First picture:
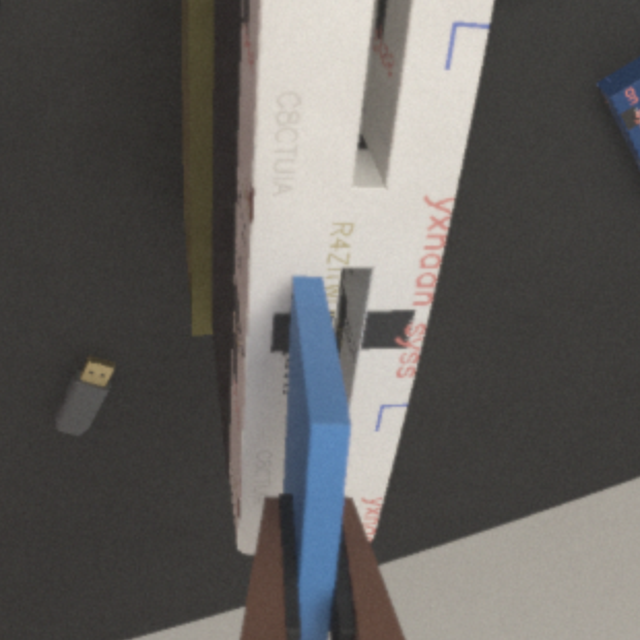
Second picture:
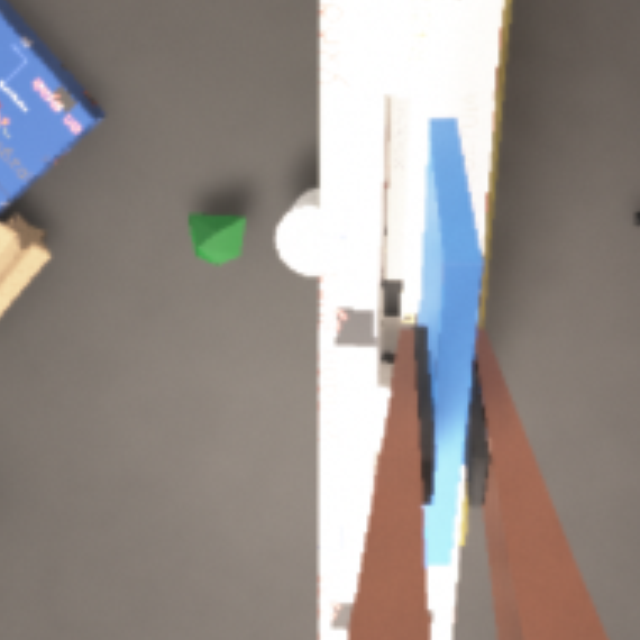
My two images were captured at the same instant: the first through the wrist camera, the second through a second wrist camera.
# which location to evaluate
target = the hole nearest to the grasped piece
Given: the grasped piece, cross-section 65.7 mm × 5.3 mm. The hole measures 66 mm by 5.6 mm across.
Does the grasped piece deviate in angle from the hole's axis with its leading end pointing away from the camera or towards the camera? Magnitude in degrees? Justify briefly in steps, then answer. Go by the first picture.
Leading end at [299, 431]
30 mm back along its center line: [308, 531]
If it were straight, that would be at [321, 559]
The difference has a component of 25.1 px towards the camera
At about 3.23 px/mm, that's 25.1 / 3.23 = 7.8 mm
Its rear end leans asin(7.8 / 30) = 15° that way, so its leading end points away from the camera
Final answer: Away, 15 degrees
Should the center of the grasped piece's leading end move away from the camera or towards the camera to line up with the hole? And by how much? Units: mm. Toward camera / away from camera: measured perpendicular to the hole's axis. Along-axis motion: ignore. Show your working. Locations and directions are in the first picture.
The first picture: leading end at [299, 431], hole at [337, 398]
The second picture: leading end at [433, 267], hole at [392, 252]
Let g be the gap along the axis, d the offset away from the first picture's camera, and s the offset to the right in the first picture
s ≈ -8.8 mm
In the first picture it looks 4.6 mm out along the axis: 0.73 g + 0.68 d + 0.02 s = 4.6
In the second picture it looks 1.0 mm out along the axis: 0.33 g - 0.86 d + 0.4 s = 1.0
Solving: g = 8.4 mm, d = -2.0 mm
Final answer: Away, 2.0 mm
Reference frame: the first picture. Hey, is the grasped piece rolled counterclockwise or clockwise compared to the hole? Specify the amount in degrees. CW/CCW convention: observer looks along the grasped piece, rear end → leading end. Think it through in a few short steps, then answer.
Across its leading end, its midline runs from [285, 431] to [312, 431]
Matched to the hole, that would run from [285, 430] to [312, 431]
So it's rolled about 0°
Final answer: 0 degrees
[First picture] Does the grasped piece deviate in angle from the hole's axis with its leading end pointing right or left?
Right
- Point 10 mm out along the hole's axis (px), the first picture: [345, 434]
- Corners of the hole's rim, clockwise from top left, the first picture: [341, 268], [372, 267], [333, 496], [309, 498]
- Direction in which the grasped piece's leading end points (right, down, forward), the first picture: [0.01, -0.59, 0.81]
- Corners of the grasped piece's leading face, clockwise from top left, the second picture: [427, 116], [456, 116], [437, 387], [414, 387]
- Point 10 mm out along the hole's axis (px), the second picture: [388, 268]
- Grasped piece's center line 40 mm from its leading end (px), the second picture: [445, 404]
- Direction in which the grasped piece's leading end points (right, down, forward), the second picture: [0.01, -0.59, 0.81]
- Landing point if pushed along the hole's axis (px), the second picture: [434, 254]
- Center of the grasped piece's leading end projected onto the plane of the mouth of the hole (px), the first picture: [293, 400]
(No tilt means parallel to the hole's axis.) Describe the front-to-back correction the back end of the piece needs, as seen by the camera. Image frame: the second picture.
Leaning toward the camera
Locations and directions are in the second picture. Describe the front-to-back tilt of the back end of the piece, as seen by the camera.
Leaning away from the camera
